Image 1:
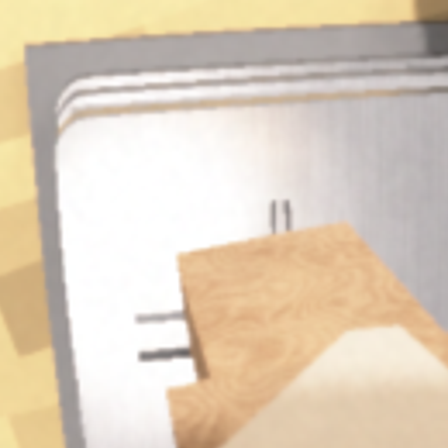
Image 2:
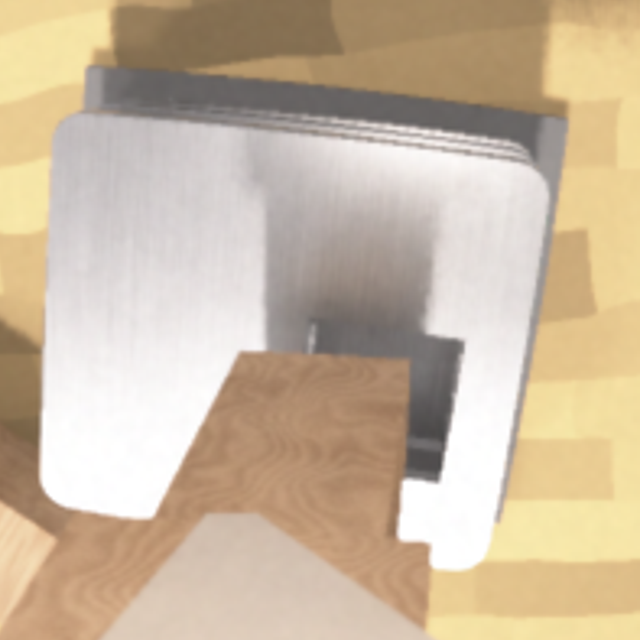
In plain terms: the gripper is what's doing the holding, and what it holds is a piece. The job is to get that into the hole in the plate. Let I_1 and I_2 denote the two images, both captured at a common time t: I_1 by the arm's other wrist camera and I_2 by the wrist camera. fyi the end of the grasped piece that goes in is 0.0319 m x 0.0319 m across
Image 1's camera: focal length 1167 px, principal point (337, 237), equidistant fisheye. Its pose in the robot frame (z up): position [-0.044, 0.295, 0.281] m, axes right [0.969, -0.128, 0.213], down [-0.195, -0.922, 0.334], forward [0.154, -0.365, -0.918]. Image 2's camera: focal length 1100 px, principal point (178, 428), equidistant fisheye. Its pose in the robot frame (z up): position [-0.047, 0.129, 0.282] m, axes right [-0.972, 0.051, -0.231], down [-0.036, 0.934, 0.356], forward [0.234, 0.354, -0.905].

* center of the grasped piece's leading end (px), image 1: (272, 318)
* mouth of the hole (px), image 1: (211, 283)
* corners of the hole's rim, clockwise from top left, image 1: (124, 212), (290, 199), (293, 349), (136, 364)
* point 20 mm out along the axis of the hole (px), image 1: (224, 323)
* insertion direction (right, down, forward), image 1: [-0.21, -0.33, 0.92]
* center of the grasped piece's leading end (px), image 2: (323, 432)
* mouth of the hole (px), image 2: (376, 403)
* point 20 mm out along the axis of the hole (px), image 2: (369, 438)
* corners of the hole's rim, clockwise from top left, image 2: (307, 317), (465, 339), (441, 486), (291, 462)
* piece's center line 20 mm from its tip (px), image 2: (309, 481)
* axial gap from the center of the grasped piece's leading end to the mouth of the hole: 20.1 mm
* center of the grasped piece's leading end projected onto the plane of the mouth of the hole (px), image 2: (333, 397)
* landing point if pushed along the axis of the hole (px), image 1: (256, 278)

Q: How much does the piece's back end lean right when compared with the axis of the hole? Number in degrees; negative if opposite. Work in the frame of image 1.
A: 1

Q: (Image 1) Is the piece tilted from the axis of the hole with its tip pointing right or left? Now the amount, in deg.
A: 1 degree left

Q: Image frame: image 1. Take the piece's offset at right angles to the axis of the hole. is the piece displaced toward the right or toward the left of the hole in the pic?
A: toward the right

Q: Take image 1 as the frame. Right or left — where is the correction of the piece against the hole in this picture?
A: Left

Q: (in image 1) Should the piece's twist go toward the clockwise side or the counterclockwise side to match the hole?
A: clockwise

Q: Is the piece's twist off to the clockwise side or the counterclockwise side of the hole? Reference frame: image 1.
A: counterclockwise

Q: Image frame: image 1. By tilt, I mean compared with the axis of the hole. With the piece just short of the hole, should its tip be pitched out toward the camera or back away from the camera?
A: Out toward the camera

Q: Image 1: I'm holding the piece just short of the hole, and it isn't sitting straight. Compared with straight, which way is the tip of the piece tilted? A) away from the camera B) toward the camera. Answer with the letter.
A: A

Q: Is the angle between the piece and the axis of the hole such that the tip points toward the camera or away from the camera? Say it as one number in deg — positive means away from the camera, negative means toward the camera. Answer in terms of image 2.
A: -4
